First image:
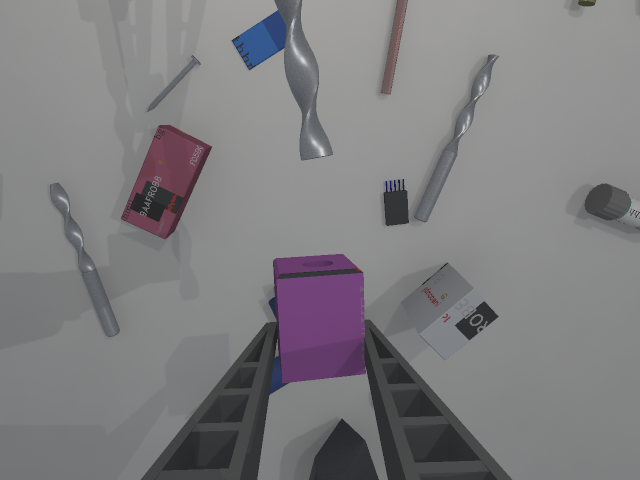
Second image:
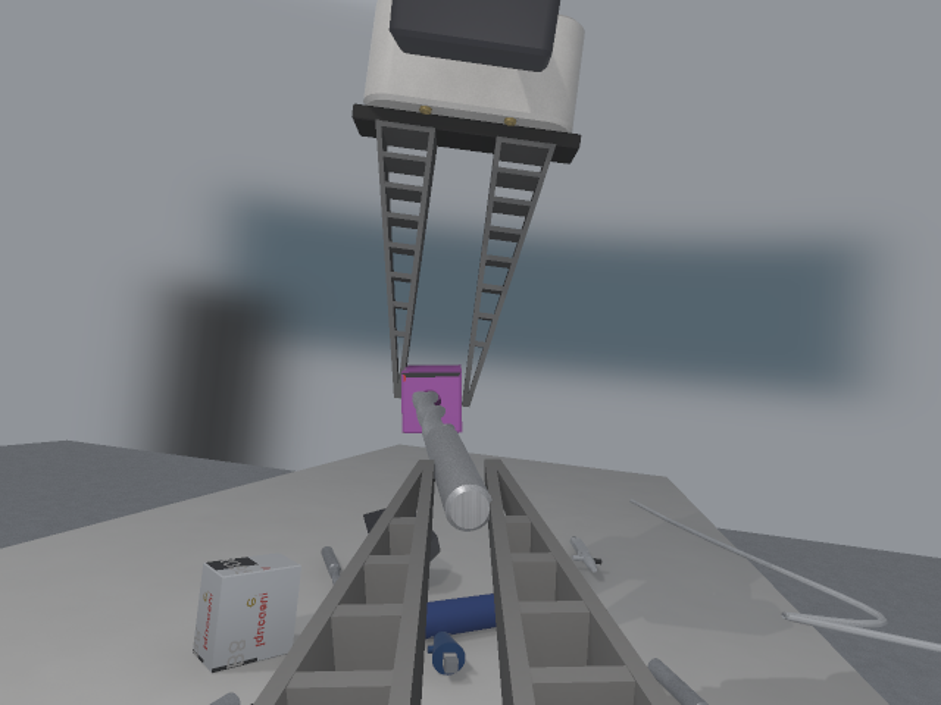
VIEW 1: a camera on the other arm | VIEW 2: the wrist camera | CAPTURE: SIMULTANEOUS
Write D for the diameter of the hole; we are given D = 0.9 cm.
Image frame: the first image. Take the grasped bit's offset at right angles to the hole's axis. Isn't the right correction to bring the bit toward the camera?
No

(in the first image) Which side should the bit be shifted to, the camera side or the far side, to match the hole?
The far side, 6 mm.

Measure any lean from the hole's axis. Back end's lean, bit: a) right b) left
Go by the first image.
b

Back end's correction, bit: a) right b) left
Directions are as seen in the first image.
a
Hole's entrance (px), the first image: (317, 263)
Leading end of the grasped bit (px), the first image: (317, 157)
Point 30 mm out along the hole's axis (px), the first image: (313, 157)
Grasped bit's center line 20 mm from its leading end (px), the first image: (303, 79)
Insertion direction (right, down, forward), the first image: [0.04, 0.99, 0.16]
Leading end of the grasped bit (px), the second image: (424, 397)
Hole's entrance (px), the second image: (429, 401)
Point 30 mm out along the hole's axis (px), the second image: (425, 415)
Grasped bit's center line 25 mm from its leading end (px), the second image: (431, 414)
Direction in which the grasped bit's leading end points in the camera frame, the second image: [-0.15, -0.12, 0.98]
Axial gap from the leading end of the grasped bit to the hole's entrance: 30 mm
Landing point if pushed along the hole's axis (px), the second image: (428, 385)
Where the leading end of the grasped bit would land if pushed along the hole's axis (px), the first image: (321, 268)
